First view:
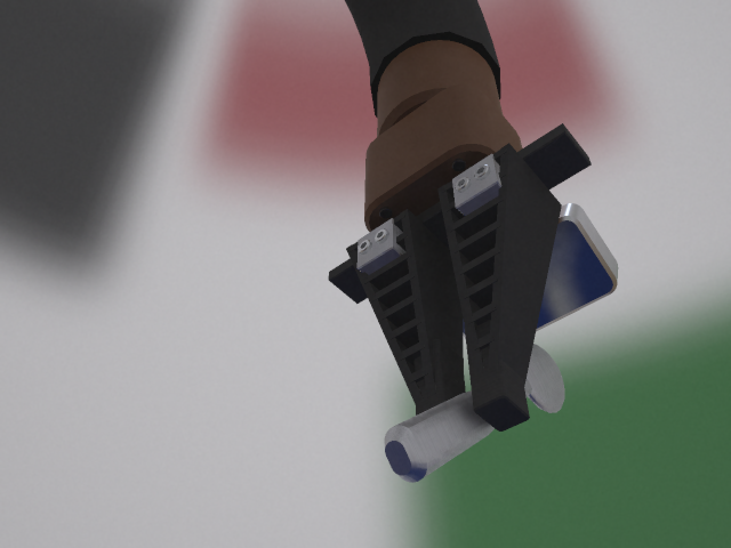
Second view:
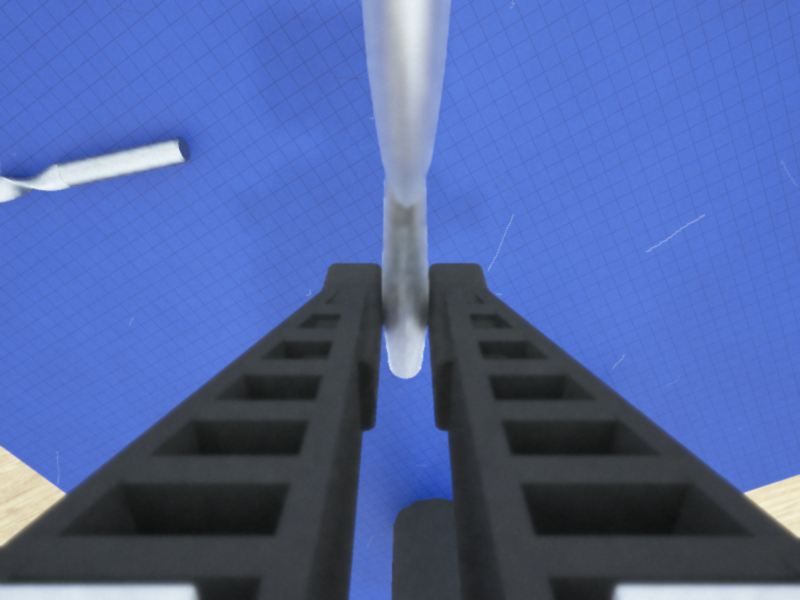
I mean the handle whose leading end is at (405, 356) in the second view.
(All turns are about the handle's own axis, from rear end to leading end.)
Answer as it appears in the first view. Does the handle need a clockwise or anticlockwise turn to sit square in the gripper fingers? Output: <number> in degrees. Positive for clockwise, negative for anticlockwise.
-1

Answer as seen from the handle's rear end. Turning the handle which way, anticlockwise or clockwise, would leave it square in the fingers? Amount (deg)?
1 degree clockwise

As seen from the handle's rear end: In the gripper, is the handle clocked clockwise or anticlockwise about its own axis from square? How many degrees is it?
1 degree anticlockwise
